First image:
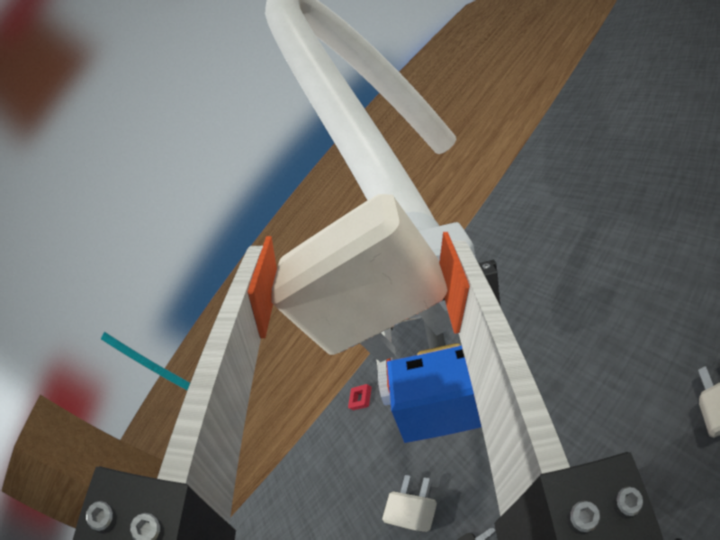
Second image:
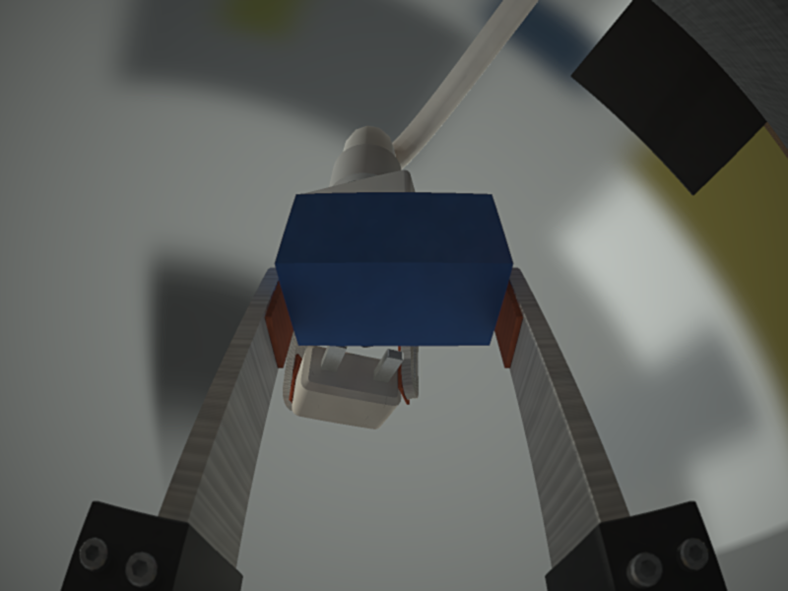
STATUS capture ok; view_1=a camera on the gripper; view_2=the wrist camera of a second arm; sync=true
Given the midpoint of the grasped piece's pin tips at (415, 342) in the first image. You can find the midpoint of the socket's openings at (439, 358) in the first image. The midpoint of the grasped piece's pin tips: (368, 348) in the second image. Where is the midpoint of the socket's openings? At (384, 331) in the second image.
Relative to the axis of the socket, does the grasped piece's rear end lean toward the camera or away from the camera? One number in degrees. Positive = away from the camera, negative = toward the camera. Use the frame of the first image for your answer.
+0.8
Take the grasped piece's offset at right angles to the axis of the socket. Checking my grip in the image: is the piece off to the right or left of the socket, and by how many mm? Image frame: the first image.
Left, 7 mm
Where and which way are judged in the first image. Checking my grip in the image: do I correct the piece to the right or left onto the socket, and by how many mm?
Right, 7 mm
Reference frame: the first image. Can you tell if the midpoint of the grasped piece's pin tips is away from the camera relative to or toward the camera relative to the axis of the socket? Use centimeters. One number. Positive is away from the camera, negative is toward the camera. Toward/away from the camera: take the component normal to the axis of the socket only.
-1.8
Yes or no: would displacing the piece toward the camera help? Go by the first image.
No
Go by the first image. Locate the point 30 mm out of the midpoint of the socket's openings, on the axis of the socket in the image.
(429, 309)
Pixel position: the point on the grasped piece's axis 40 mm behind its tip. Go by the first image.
(344, 262)
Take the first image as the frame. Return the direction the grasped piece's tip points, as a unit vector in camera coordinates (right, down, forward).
[0.58, 0.66, 0.48]
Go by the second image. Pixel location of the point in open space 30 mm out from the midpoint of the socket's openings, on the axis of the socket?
(386, 385)
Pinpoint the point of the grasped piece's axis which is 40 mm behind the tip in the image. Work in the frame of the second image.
(341, 396)
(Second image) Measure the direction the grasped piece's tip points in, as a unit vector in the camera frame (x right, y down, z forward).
[0.34, -0.64, -0.69]
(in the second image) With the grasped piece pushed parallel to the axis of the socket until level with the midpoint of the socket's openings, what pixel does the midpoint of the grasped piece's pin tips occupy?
(362, 284)
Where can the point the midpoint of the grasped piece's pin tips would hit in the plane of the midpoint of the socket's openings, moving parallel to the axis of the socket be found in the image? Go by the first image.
(429, 396)
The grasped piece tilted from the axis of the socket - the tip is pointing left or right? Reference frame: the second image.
right
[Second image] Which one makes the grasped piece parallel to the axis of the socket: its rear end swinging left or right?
right
